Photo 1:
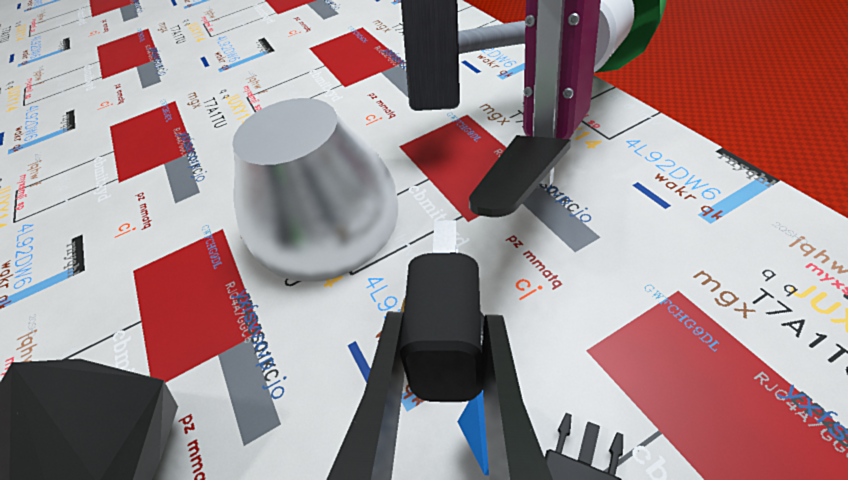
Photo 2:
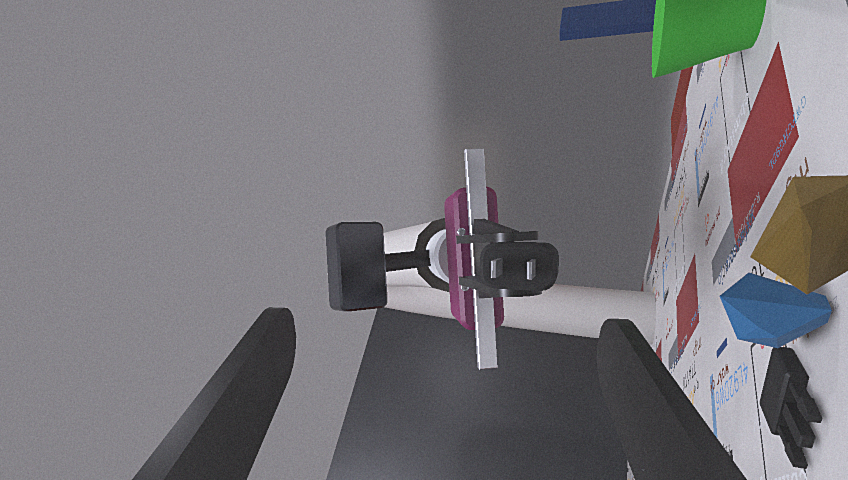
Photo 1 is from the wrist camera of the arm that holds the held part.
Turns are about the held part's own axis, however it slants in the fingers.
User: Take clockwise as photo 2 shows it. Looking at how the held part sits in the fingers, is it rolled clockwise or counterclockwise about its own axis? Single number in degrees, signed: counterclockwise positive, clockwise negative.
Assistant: -5
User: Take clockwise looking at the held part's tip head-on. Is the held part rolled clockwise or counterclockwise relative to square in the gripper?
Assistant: clockwise
